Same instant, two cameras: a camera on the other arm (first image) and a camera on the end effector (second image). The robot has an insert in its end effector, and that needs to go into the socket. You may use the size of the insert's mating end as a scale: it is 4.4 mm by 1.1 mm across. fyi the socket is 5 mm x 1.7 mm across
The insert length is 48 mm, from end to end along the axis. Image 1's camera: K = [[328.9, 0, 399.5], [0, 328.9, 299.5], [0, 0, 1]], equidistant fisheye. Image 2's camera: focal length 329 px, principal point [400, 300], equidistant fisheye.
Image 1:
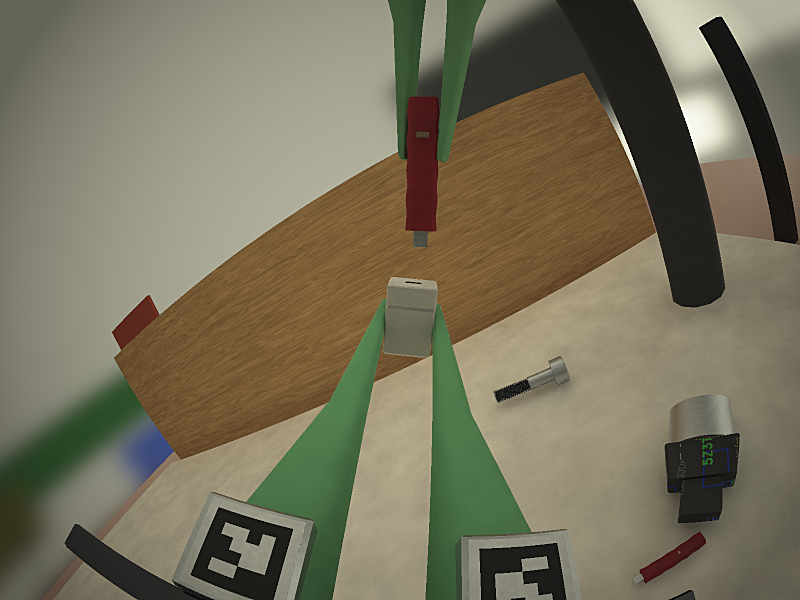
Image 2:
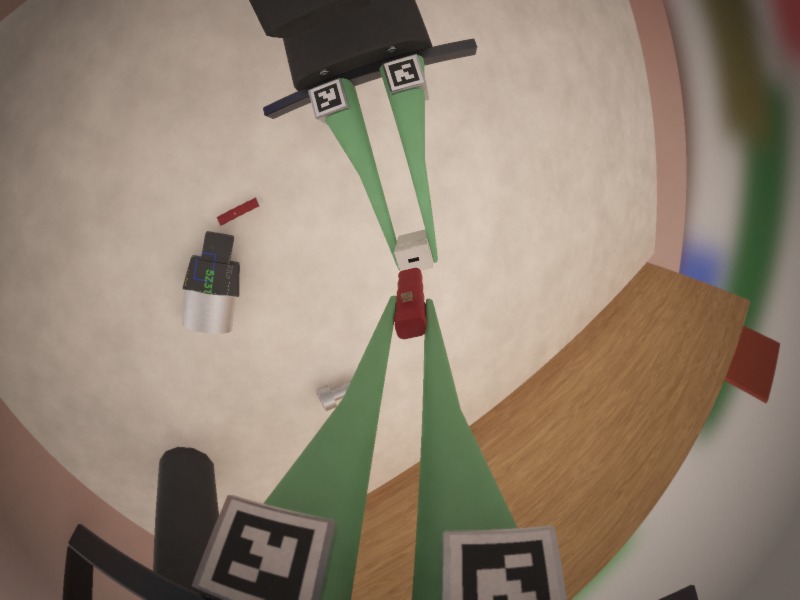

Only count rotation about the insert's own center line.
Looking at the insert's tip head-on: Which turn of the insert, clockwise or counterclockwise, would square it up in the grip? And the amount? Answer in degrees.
18 deg counterclockwise
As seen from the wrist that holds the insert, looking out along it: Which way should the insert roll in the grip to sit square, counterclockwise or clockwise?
Clockwise
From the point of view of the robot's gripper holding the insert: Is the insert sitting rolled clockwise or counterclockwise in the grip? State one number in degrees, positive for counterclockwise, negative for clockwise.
+18
